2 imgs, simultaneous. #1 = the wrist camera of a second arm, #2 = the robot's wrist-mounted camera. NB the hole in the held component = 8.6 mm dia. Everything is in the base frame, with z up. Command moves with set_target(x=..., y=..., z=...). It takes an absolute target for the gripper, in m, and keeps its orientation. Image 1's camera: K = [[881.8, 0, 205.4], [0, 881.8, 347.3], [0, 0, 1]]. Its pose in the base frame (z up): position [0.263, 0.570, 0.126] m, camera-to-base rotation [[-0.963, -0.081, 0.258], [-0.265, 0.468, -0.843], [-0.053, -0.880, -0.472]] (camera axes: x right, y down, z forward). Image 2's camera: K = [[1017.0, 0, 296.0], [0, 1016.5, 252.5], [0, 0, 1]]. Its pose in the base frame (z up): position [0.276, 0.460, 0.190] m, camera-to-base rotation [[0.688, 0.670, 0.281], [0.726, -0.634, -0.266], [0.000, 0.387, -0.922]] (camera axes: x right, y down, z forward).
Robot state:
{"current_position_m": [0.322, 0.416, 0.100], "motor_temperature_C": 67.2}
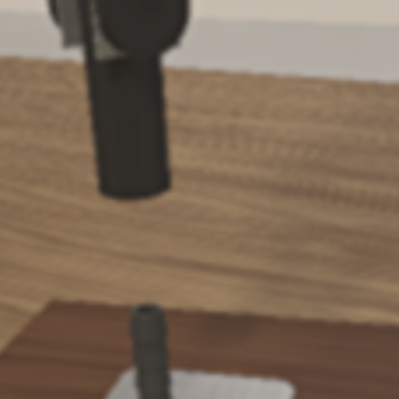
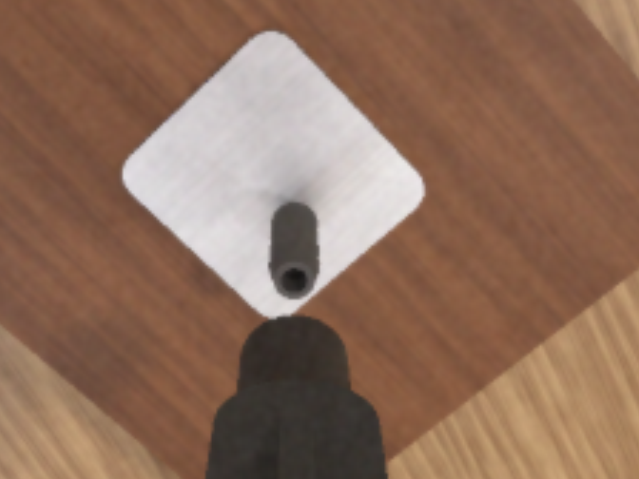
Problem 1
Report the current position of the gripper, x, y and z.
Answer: [0.322, 0.416, 0.100]
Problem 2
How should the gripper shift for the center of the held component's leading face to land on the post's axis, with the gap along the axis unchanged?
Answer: set_target(x=0.322, y=0.416, z=0.100)
